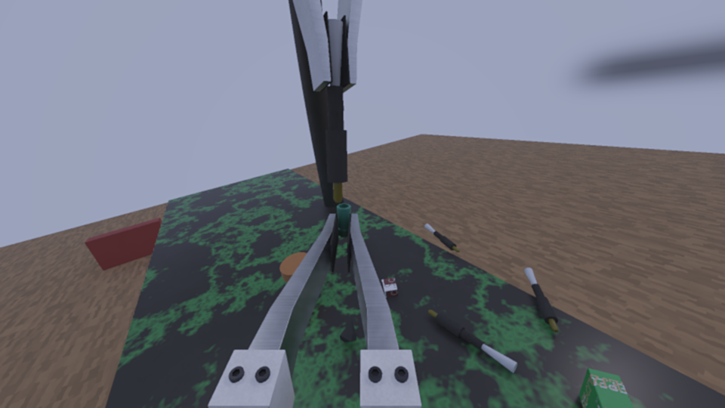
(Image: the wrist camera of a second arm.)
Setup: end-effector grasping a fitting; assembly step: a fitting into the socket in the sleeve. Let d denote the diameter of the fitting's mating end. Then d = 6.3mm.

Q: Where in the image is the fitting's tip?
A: (338, 202)
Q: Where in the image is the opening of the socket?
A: (343, 206)
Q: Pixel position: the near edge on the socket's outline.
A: (343, 208)
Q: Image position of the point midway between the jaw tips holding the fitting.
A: (334, 87)
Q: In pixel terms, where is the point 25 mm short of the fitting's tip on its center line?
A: (337, 166)
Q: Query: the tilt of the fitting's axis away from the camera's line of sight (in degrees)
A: 75
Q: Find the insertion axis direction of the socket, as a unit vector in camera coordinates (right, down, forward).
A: [0.00, 0.92, 0.39]
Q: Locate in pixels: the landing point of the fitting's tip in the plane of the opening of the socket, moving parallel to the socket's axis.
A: (338, 206)
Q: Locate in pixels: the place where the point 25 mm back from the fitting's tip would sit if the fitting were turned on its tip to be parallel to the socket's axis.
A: (336, 167)
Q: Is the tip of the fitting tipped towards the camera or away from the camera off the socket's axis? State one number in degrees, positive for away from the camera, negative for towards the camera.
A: -7
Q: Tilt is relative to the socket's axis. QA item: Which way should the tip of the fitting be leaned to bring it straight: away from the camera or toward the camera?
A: The tip should be leaned 7° away from the camera.
